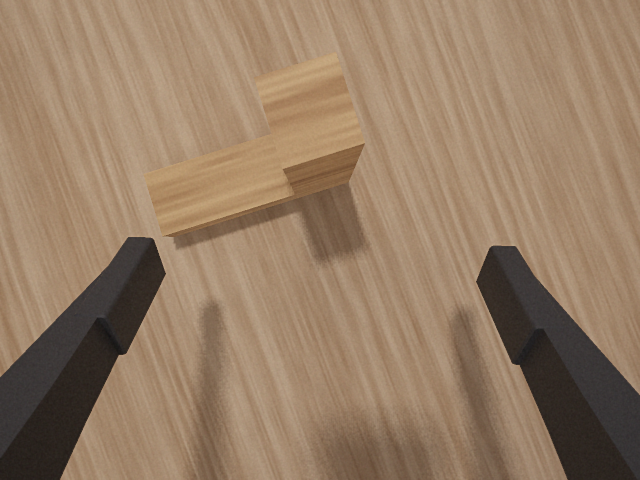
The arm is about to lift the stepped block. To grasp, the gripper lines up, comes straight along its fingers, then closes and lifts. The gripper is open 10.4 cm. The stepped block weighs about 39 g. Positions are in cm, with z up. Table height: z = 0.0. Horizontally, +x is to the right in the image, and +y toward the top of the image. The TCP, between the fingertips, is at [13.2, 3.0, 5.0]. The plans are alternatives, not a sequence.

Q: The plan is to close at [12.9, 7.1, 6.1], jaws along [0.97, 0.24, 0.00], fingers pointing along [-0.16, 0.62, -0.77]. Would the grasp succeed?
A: Yes

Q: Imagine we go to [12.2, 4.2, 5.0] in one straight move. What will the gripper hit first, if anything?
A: Nothing

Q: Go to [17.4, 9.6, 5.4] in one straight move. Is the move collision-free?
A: No
